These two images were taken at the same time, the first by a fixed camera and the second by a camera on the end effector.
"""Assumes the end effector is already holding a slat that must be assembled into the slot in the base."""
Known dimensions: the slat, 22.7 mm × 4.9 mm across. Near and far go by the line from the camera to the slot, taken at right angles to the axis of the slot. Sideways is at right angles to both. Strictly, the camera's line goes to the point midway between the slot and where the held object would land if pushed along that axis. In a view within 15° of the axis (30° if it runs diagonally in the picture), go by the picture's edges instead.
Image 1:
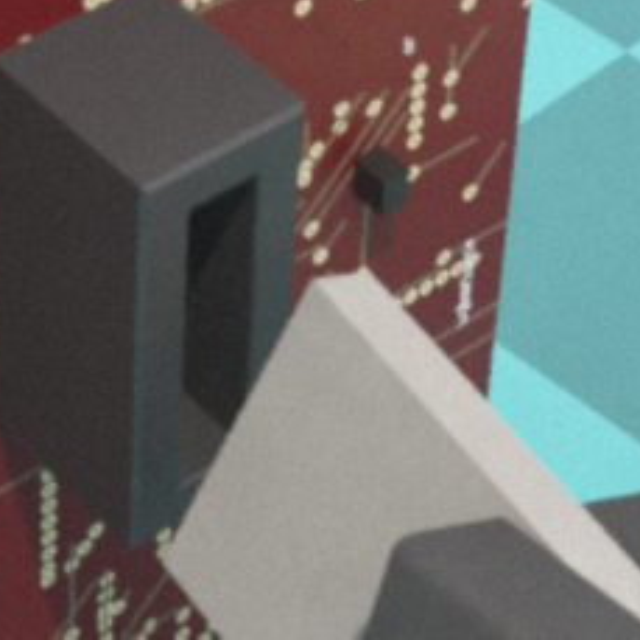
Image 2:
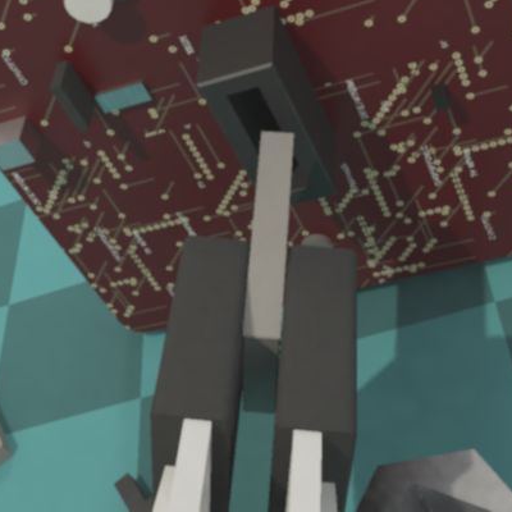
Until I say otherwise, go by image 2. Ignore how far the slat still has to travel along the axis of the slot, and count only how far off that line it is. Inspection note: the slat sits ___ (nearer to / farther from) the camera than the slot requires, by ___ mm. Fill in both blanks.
Farther from, 3.1 mm

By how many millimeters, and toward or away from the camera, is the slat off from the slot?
3.1 mm away from the camera.

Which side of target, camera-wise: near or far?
Far.

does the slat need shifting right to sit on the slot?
no

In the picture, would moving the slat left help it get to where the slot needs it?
Yes

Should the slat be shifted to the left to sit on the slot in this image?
Yes

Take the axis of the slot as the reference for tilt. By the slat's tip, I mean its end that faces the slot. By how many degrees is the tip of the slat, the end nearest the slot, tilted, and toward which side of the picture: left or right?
2° to the right

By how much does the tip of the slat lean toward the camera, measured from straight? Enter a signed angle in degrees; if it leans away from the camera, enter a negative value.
7°

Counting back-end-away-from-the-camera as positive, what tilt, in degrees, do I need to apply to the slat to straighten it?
-7 degrees

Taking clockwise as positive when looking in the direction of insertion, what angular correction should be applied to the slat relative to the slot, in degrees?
-23°

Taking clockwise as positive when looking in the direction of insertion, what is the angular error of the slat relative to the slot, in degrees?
23°

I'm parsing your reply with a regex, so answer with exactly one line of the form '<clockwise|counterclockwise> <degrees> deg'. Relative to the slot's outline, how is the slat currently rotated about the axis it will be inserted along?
clockwise 23 deg
